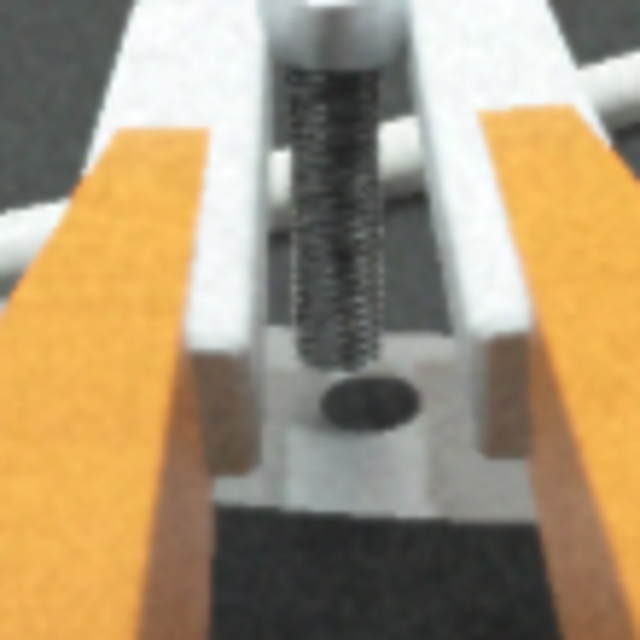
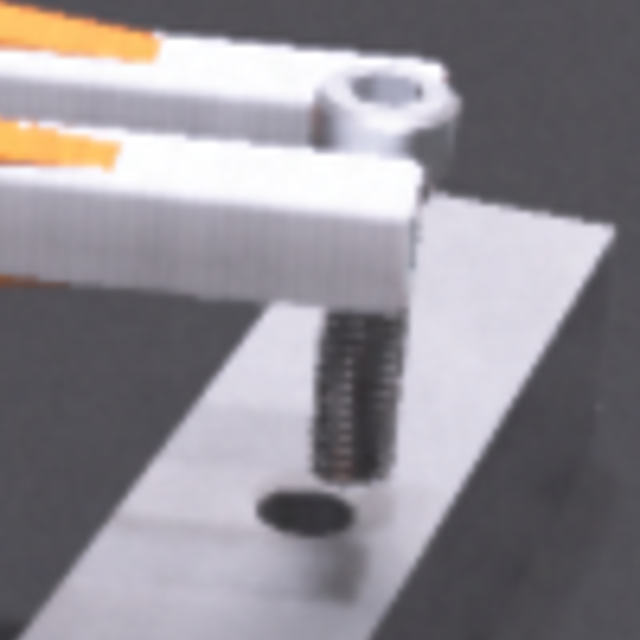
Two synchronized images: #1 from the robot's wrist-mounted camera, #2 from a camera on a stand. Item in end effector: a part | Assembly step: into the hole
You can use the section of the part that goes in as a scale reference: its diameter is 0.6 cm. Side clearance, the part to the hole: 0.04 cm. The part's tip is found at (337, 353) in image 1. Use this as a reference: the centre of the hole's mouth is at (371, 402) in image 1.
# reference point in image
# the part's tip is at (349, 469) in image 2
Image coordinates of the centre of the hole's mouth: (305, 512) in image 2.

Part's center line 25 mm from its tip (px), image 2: (382, 129)
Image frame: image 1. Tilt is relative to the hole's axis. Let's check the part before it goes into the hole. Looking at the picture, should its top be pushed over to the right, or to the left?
Left
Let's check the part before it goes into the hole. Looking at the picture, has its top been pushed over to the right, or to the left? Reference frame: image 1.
Right
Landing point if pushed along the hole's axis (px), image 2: (347, 502)
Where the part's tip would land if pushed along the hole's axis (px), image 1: (339, 382)
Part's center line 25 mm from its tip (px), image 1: (333, 9)
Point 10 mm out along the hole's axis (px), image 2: (316, 377)
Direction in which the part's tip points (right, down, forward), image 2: [-0.09, 0.88, 0.46]
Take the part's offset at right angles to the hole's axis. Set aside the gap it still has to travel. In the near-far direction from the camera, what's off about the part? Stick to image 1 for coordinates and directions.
It's too far from the camera.
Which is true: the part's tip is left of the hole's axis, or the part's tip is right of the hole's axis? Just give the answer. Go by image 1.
Left
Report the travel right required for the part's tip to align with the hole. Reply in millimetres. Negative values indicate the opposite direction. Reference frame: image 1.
2.1
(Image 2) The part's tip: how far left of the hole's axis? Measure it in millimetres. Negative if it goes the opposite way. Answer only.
-2.7
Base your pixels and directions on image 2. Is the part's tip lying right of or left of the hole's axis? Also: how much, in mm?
Right, 2.7 mm
